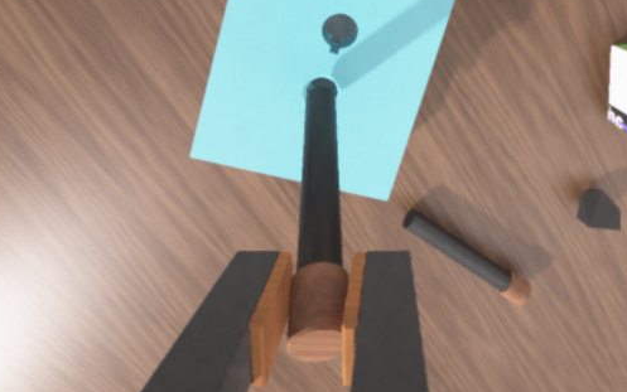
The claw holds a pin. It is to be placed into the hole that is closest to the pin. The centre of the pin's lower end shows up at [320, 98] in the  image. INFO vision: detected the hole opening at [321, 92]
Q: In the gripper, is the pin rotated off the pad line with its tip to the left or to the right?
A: left

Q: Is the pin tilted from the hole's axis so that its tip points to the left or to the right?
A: left

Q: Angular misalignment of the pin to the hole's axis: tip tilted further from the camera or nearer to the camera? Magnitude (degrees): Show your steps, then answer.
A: If it were straight, the pin would be seen about 20° from end-on
It's seen about 37° from end-on
Its tail end leans 37 - 20 = 17° further from the camera, so its tip points nearer to the camera
=> 17° nearer
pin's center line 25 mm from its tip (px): [320, 154]
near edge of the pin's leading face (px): [323, 86]
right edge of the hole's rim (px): [337, 95]
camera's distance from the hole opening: 15.1 cm
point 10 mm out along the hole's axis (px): [319, 103]
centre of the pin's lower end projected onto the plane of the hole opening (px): [321, 93]
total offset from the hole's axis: 0.1 mm
